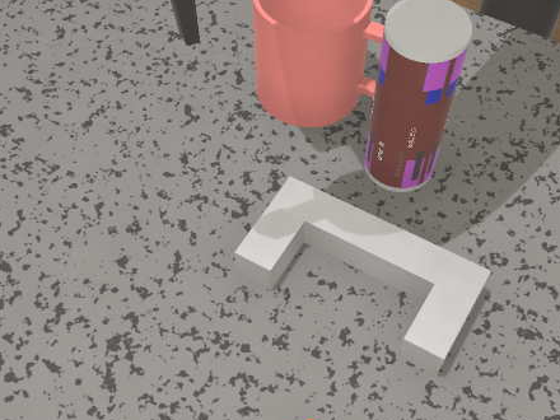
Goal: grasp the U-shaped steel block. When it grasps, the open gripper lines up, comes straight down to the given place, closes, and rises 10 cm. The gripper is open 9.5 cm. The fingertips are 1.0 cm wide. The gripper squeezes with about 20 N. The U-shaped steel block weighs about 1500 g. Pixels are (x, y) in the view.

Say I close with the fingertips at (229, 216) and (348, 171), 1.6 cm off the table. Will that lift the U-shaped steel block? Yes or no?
No
